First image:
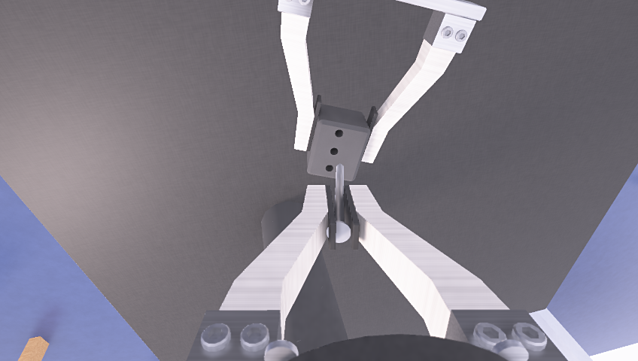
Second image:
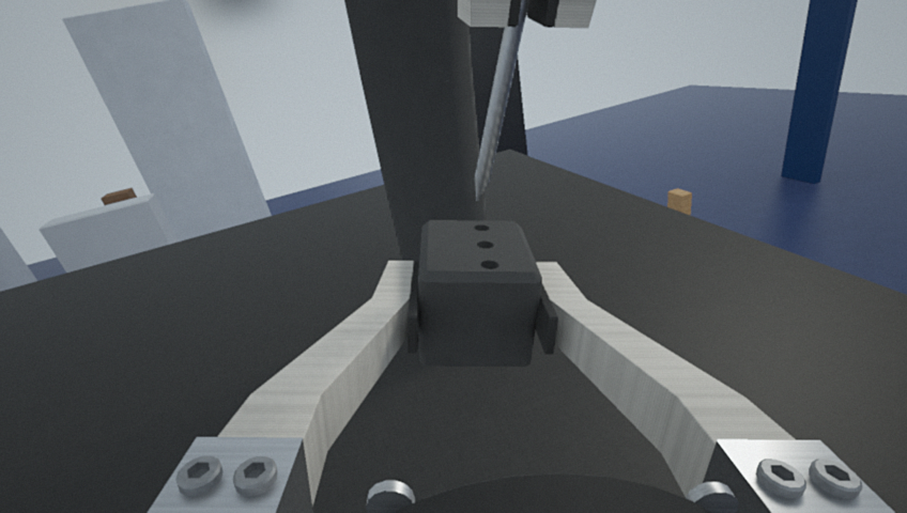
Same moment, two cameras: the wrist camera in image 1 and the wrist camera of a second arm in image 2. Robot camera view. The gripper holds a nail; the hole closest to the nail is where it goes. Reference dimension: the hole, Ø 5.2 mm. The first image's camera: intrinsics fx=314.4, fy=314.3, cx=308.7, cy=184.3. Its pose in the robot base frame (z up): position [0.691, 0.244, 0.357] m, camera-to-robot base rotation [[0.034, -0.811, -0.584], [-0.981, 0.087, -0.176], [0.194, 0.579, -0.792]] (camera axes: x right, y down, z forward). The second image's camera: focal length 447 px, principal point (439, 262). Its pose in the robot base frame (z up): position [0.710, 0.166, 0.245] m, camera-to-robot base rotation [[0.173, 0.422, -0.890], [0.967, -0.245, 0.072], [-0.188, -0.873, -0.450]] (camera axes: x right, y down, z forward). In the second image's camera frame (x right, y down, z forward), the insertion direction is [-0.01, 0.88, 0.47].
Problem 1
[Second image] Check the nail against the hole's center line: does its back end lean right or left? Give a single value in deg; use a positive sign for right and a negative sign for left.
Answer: +8
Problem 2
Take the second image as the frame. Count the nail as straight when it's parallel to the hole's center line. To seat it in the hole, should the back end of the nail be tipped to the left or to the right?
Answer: left
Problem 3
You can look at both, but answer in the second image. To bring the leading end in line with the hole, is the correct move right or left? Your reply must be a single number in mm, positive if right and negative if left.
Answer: +3.1
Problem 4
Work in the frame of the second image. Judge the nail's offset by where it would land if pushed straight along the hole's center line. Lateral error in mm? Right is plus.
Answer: -3.1 mm
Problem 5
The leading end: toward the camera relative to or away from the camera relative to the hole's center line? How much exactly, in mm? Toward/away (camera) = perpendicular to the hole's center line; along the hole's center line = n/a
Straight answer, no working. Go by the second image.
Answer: 0.4 mm away
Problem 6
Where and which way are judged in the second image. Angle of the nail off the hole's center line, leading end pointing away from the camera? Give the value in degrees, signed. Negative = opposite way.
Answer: +7
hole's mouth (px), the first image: (334, 151)
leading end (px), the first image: (340, 163)
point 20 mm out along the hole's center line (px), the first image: (336, 166)
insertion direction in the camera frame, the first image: [0.00, -0.55, 0.84]
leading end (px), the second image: (477, 200)
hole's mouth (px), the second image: (485, 244)
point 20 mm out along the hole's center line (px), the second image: (489, 181)
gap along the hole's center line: 13.9 mm
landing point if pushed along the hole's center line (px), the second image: (475, 243)
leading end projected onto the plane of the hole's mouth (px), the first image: (338, 153)
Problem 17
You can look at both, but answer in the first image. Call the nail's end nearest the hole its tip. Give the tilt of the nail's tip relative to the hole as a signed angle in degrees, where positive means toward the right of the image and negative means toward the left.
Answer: +4°
